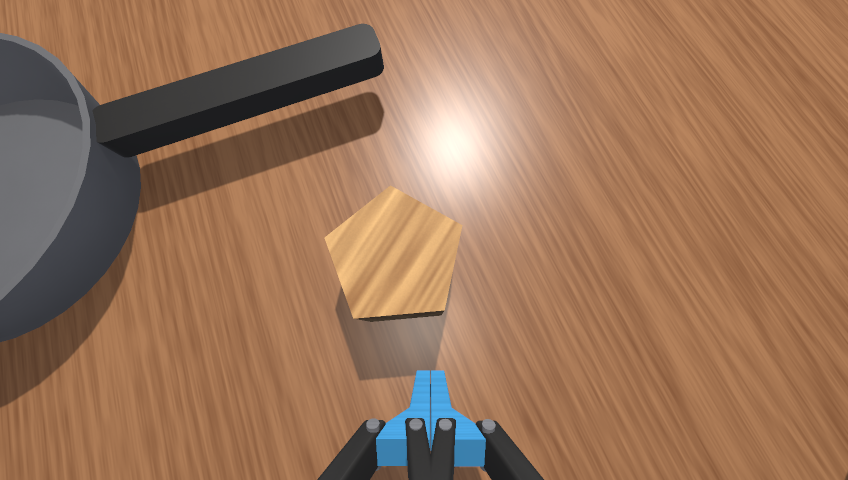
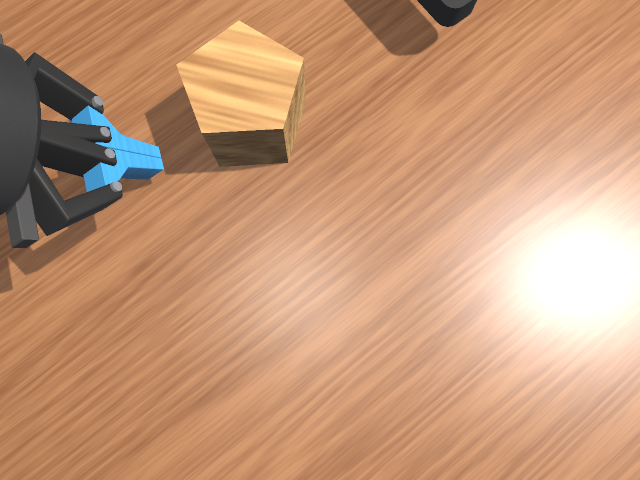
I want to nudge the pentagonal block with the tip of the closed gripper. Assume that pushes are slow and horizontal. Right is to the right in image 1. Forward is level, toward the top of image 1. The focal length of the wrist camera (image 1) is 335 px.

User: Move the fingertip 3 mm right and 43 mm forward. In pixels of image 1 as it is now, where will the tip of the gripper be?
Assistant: (435, 284)

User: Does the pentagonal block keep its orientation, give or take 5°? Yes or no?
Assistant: No
